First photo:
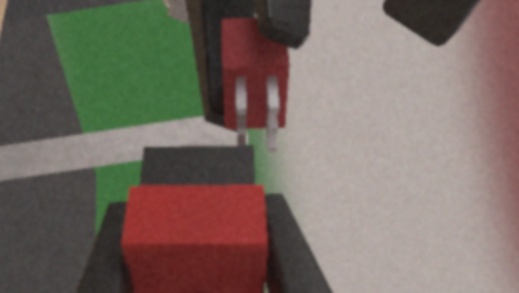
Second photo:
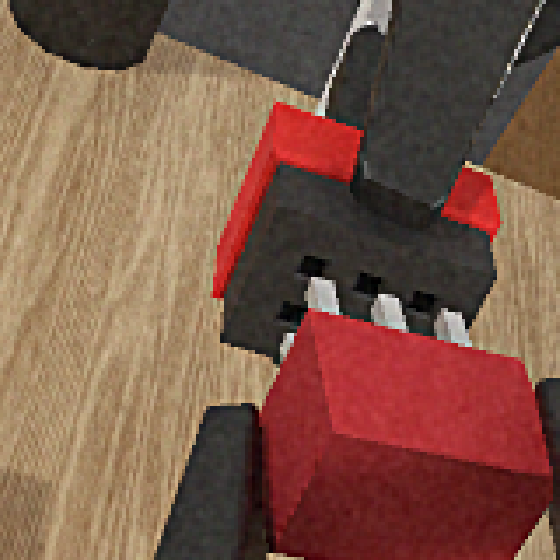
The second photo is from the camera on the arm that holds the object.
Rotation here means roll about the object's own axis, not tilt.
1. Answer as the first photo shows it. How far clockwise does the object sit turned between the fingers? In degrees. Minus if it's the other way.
-27
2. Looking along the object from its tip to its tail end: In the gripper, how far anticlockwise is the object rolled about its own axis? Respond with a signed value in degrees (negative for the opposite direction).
27
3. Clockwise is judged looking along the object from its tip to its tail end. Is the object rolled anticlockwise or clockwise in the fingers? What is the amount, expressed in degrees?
27° anticlockwise
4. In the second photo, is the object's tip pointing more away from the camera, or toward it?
away
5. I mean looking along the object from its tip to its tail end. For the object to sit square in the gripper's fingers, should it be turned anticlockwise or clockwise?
clockwise
